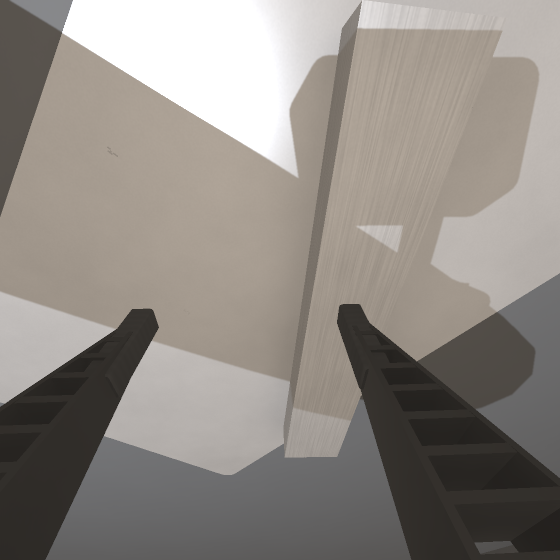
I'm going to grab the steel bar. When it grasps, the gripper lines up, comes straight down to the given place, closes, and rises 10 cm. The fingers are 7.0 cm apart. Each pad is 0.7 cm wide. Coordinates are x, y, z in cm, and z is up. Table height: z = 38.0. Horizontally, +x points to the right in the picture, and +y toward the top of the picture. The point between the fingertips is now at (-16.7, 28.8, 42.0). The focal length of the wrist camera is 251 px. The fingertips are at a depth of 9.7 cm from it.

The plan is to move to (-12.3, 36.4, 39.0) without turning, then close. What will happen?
It swings in the fingers, since they grip too far from its center of mass.
